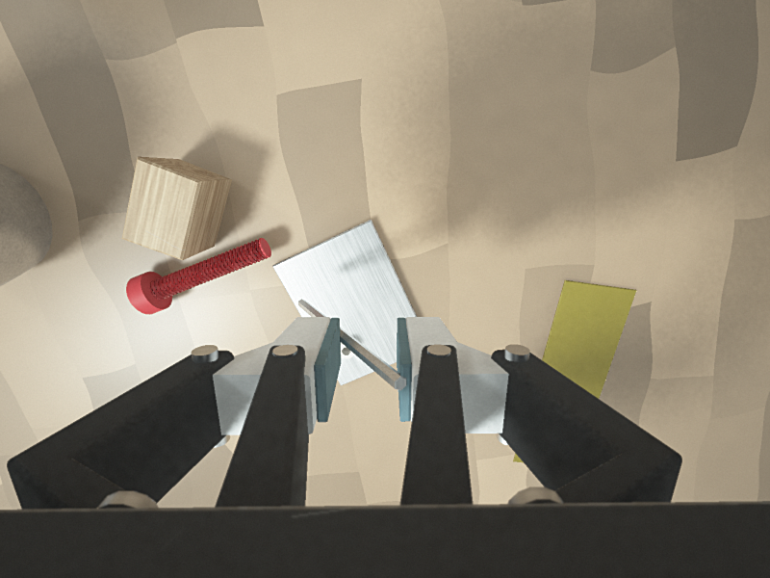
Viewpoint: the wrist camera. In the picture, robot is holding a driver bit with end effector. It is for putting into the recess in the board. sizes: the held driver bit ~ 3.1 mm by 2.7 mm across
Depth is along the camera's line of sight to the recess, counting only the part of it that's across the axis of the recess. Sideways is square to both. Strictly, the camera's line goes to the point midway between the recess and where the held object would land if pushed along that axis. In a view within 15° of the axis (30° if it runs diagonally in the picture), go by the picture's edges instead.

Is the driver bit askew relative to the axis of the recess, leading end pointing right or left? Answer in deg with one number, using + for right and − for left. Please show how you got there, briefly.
Leading end at [301, 302]
50 mm back along its center line: [364, 353]
If it were straight, that would be at [252, 380]
The difference has a component of 94.9 px right
At about 4.51 px/mm, that's 94.9 / 4.51 = 21.0 mm
Its tail end leans asin(21.0 / 50) = 25° that way, so its leading end points left
=> -25
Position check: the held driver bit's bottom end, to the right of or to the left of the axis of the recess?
left
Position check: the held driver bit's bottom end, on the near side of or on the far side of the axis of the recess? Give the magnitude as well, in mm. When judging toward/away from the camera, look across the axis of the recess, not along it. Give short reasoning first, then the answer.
Leading end at [301, 302], recess at [346, 351]
Gap along the axis ≈ 12.6 mm
Pushed straight in, it lands at [308, 291]
Its miss has a component of 43.8 px to the near side
Scale that way ≈ 2.39 px/mm
Offset = 43.8 / 2.39 = 18.3 mm
=> near side, 18.3 mm
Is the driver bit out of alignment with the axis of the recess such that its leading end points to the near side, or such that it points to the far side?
far side
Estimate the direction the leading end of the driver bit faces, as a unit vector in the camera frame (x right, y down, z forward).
[-0.49, -0.20, 0.85]
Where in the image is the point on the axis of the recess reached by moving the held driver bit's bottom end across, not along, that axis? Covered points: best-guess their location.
[342, 367]
